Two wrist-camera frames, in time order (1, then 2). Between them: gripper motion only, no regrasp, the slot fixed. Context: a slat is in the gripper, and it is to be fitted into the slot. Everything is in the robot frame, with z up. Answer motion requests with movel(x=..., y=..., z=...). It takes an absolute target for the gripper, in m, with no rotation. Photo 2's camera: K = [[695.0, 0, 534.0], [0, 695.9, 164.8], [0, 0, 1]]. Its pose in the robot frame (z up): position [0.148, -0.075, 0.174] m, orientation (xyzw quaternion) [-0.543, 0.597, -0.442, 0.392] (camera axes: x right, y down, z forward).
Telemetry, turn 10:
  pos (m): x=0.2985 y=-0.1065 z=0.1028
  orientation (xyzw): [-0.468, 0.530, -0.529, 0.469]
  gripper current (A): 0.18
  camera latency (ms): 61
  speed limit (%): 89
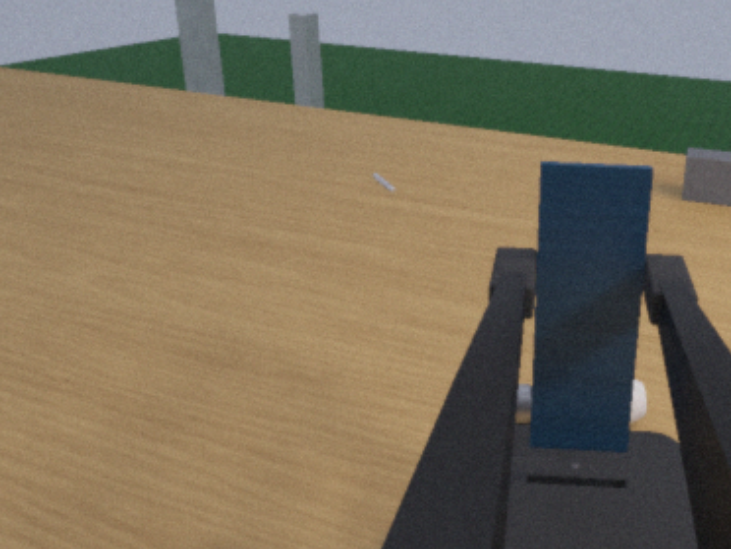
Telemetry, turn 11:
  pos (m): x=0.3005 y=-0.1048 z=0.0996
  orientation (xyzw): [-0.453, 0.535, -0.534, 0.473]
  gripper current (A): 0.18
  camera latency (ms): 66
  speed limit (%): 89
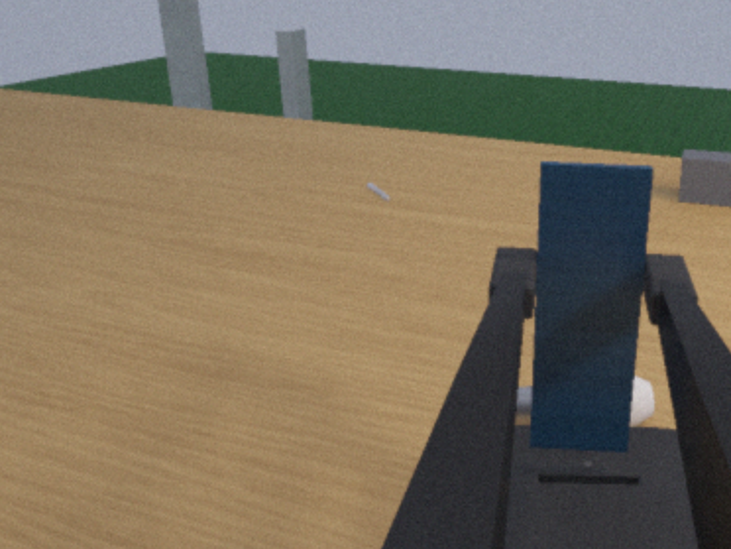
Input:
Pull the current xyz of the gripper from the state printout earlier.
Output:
x=0.3005 y=-0.1048 z=0.0996

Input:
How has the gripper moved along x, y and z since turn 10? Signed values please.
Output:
x=0.0020 y=0.0017 z=-0.0032

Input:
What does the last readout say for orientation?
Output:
[-0.453, 0.535, -0.534, 0.473]

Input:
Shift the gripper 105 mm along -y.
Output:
movel(x=0.3005, y=-0.2098, z=0.0996)
